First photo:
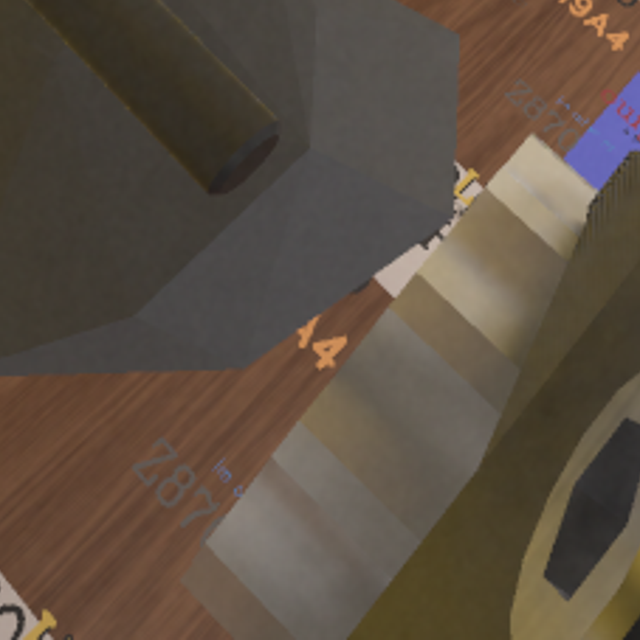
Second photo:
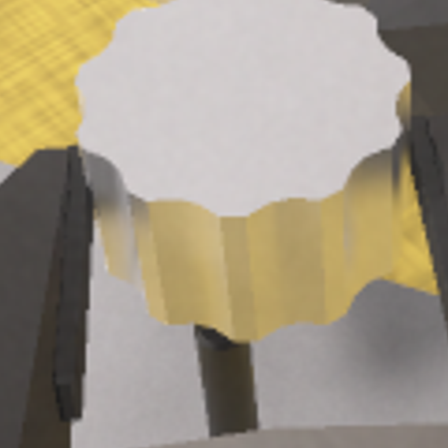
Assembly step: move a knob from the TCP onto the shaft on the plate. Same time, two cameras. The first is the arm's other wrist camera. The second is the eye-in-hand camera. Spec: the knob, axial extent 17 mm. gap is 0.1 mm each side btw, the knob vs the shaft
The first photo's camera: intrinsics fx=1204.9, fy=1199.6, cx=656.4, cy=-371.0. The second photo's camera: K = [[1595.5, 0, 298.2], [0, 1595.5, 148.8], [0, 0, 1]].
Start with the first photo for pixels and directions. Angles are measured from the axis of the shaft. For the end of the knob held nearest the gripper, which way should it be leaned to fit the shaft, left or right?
left
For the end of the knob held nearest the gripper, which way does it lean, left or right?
right
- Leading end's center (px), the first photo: [374, 334]
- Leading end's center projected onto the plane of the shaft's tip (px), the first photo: [244, 198]
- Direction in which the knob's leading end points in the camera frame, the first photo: [-0.78, -0.60, 0.19]
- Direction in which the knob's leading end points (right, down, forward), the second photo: [0.04, 0.68, 0.73]
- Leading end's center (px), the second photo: [253, 215]
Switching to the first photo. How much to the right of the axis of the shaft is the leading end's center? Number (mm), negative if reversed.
-1.6
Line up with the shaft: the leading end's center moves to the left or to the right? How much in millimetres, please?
1.6 mm right
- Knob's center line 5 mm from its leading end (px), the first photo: [433, 392]
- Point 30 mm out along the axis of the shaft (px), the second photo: [197, 131]
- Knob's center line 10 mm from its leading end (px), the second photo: [246, 143]
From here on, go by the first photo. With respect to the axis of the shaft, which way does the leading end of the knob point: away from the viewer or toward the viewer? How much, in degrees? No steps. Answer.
3 degrees toward
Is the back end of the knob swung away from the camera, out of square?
Yes
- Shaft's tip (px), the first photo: [250, 163]
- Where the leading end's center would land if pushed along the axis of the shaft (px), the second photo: [259, 286]
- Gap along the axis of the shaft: 12.0 mm
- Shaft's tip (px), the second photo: [221, 324]
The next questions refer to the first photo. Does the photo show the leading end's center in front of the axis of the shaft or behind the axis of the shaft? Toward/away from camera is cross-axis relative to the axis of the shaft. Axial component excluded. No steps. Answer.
Behind
